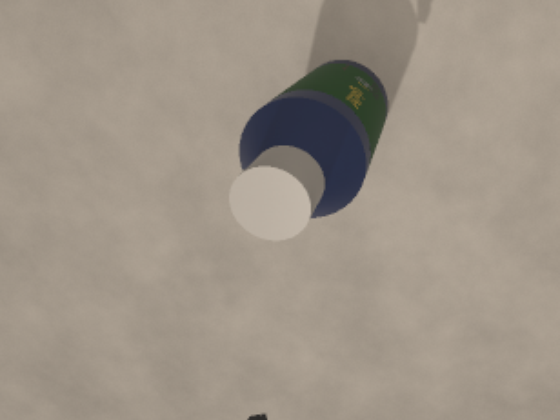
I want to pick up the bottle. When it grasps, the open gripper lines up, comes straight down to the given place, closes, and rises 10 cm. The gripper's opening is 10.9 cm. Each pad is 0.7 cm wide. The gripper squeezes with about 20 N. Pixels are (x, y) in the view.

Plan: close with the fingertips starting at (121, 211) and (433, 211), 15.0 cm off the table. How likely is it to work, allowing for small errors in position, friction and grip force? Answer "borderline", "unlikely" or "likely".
borderline
